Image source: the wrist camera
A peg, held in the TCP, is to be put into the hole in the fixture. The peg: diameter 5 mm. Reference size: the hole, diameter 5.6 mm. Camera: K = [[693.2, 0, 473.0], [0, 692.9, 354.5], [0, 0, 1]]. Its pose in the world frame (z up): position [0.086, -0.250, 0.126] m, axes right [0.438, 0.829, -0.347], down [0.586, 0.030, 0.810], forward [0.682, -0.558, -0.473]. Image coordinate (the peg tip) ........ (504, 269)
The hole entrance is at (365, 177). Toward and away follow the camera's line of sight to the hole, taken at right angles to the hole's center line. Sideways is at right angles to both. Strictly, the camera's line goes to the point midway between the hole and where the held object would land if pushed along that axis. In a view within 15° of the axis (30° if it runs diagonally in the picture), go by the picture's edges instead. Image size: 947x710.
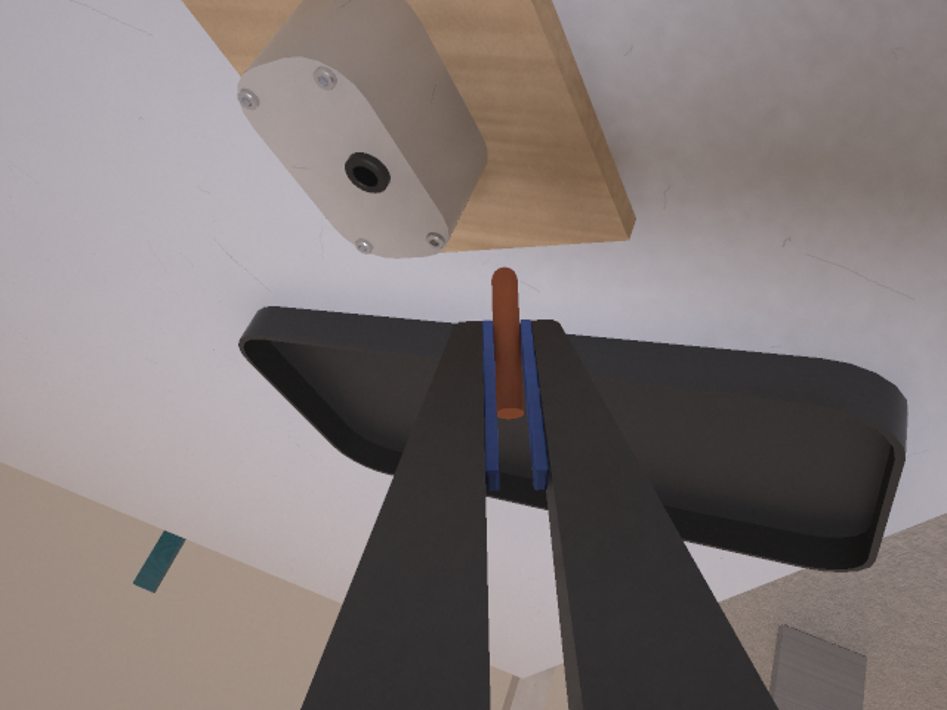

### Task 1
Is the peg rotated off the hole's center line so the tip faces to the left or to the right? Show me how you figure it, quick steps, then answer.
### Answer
Tip at (504, 269)
30 mm back along its center line: (509, 412)
If it were straight, that would be at (447, 399)
The difference has a component of 60.1 px to the right
At about 5.65 px/mm, that's 60.1 / 5.65 = 10.6 mm
Its tail end leans asin(10.6 / 30) = 21° that way, so its tip points to the left
So: left

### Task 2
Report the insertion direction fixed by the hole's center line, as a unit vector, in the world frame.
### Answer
[0.00, 0.00, -1.00]

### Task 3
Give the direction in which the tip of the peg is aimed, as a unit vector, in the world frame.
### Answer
[-0.22, -0.29, -0.93]
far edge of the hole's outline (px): (362, 185)
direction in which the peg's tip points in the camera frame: [-0.01, -0.89, 0.46]
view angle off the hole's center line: 53°

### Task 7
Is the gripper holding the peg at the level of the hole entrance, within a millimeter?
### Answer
no
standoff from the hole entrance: 11.5 mm
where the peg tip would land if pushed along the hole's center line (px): (522, 226)
